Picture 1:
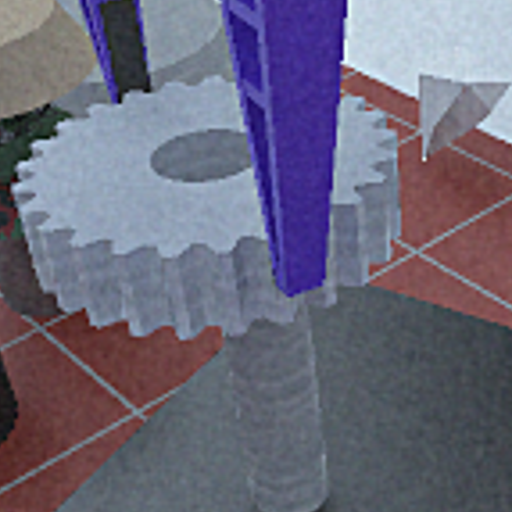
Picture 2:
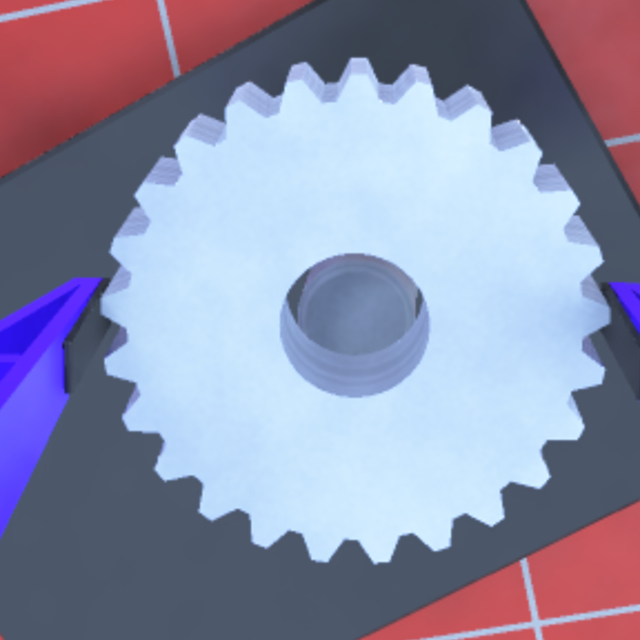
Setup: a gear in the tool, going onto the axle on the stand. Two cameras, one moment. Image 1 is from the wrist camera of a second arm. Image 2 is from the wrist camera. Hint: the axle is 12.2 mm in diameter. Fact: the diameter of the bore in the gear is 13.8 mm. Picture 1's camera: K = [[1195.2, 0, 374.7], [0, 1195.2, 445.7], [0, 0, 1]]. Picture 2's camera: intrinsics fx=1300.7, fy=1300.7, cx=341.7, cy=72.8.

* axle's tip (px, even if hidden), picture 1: (253, 242)
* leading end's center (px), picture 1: (219, 232)
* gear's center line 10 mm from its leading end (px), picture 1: (207, 160)
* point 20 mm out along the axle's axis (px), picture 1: (232, 101)
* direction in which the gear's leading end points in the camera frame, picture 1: [0.06, 0.76, 0.65]
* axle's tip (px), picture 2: (355, 321)
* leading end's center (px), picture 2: (354, 289)
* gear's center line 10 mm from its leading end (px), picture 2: (354, 323)
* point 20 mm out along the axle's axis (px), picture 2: (342, 393)
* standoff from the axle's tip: 3.2 mm
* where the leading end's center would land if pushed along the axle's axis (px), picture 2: (356, 279)
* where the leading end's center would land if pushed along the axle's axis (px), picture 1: (222, 253)
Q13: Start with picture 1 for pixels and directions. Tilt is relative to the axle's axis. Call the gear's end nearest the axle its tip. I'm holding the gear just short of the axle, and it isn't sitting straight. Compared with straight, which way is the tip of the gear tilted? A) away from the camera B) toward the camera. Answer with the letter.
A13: B
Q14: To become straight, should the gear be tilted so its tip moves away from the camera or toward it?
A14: It should be tilted so its tip moves away from the camera.
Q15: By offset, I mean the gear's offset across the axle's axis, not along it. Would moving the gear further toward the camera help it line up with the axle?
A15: No
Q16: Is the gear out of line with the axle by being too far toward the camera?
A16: Yes
